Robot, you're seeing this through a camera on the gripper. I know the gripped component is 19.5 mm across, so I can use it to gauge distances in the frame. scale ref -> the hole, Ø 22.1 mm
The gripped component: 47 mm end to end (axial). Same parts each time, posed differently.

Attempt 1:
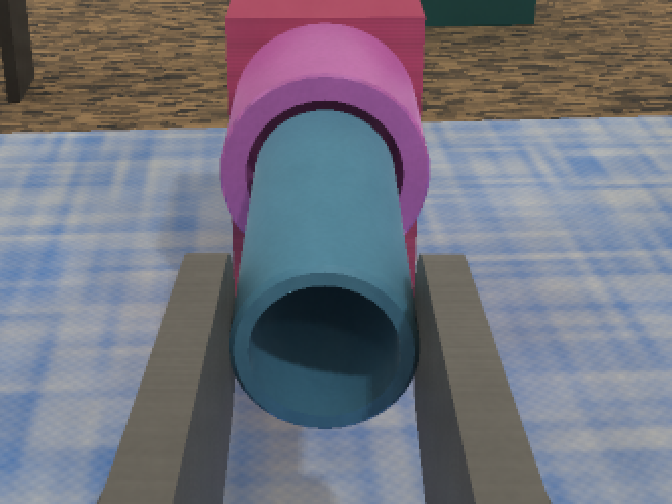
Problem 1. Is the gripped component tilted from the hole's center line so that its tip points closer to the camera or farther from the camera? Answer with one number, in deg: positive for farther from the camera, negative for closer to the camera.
0
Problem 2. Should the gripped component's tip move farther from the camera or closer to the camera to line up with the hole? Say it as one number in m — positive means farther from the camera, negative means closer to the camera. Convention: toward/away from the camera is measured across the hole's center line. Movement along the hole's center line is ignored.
0.0000
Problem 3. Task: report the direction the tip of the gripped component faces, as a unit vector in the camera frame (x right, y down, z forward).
[0.03, -0.43, 0.90]

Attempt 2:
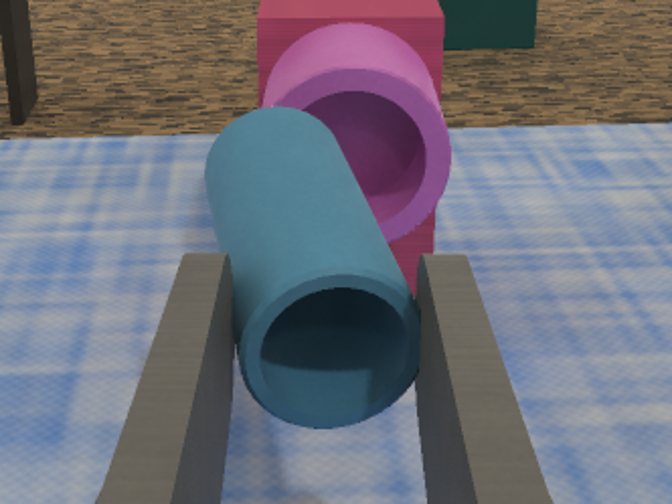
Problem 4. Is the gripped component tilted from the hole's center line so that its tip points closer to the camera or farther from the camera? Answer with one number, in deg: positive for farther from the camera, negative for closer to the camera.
-2
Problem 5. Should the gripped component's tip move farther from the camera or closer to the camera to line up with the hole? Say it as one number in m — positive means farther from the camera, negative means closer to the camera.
+0.0027
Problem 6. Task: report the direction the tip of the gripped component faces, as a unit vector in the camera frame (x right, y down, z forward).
[-0.14, -0.44, 0.89]

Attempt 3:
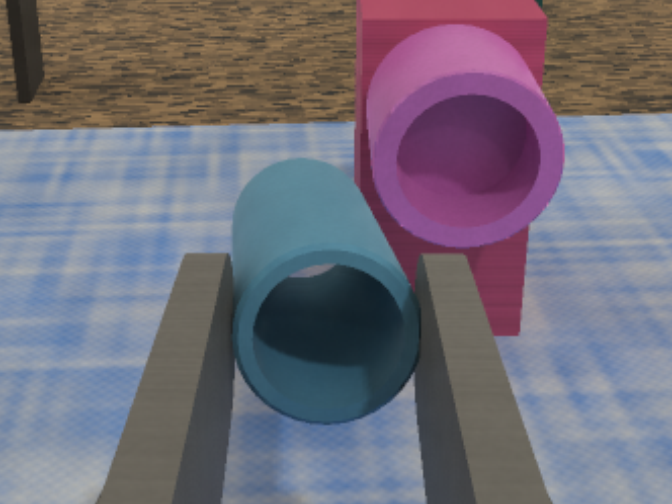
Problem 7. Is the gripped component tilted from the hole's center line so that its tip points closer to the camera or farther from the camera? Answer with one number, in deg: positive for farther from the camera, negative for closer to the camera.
+10
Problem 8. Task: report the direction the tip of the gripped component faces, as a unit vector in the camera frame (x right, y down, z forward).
[-0.05, -0.25, 0.97]

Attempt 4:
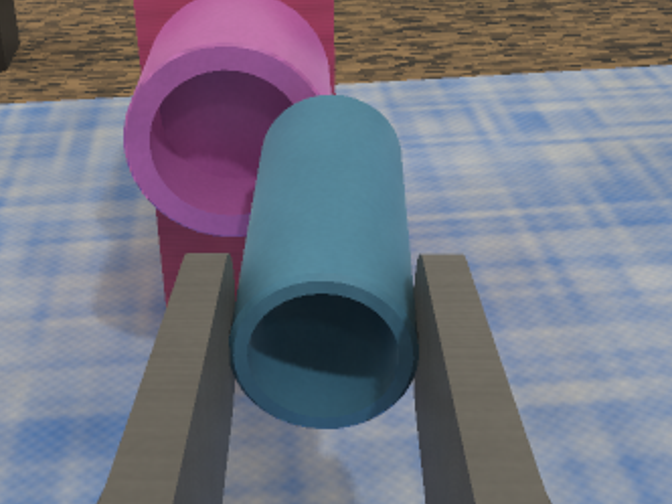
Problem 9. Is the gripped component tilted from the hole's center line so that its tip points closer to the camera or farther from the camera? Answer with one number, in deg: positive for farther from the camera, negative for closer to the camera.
-2
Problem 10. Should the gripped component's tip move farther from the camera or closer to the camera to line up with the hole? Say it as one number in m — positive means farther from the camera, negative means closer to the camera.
-0.0004
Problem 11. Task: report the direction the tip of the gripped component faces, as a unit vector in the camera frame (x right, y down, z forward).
[0.05, -0.49, 0.87]

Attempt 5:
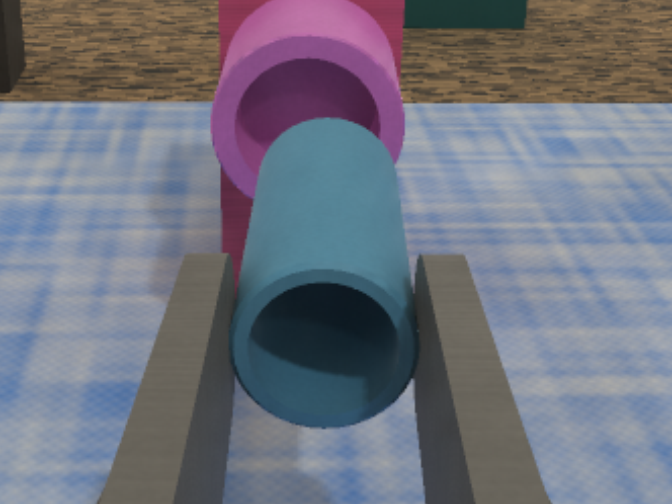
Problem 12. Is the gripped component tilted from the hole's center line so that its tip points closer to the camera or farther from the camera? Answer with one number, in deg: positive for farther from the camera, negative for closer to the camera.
+2
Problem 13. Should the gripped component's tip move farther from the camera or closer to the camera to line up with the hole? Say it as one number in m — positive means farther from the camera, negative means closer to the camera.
-0.0028
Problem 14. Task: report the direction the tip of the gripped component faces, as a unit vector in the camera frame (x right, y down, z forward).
[0.04, -0.40, 0.92]

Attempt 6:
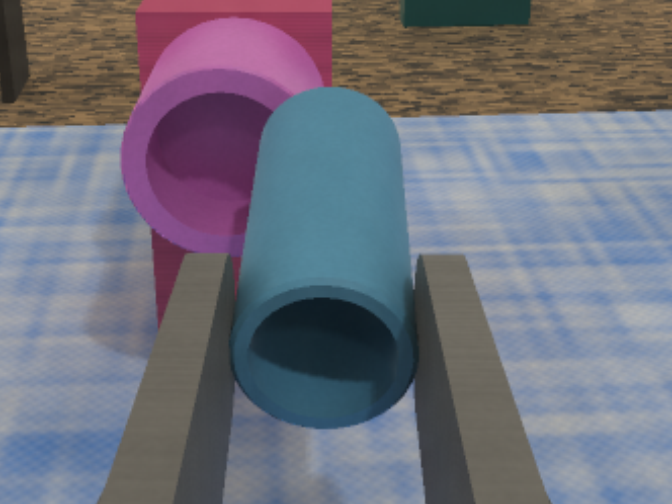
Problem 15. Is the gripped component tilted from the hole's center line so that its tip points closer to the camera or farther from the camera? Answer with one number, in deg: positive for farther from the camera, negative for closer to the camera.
-6
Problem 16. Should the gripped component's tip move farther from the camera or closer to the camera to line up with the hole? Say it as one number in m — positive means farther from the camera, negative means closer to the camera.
+0.0054
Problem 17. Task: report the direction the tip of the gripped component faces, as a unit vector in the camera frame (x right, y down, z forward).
[0.05, -0.51, 0.86]

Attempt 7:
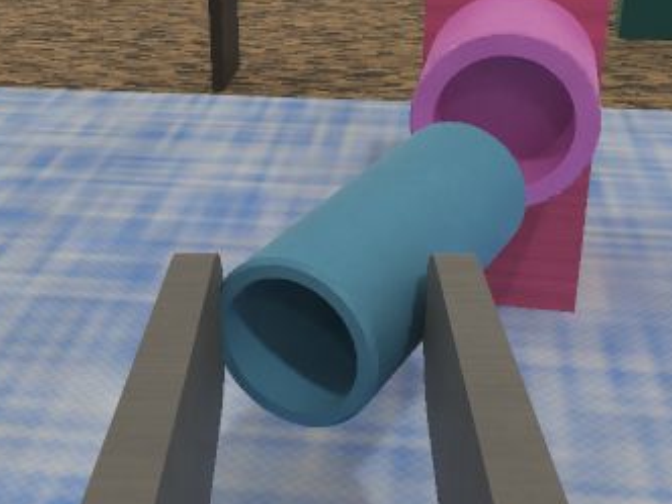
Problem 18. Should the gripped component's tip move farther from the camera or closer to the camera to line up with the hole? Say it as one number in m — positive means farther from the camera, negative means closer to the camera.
-0.0009
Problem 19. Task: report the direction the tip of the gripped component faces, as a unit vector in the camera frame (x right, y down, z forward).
[0.49, -0.37, 0.79]

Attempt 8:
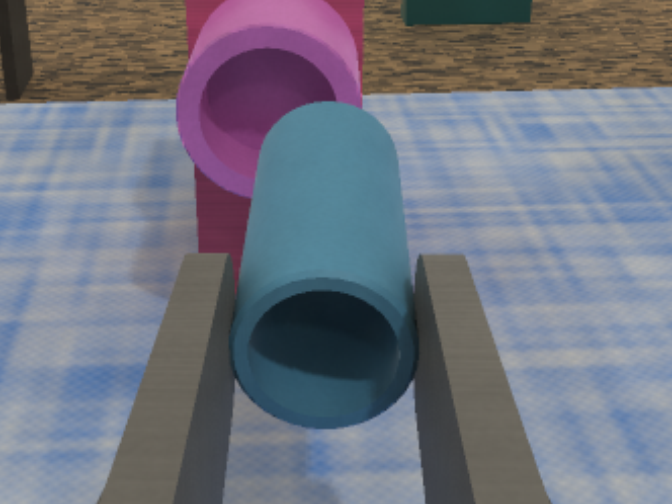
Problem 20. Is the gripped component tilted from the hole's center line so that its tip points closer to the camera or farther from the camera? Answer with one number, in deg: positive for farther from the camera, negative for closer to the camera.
-2
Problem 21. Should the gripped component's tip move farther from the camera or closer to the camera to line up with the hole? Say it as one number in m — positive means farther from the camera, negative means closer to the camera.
+0.0010
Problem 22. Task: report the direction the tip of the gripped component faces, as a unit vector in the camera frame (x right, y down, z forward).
[0.04, -0.46, 0.89]
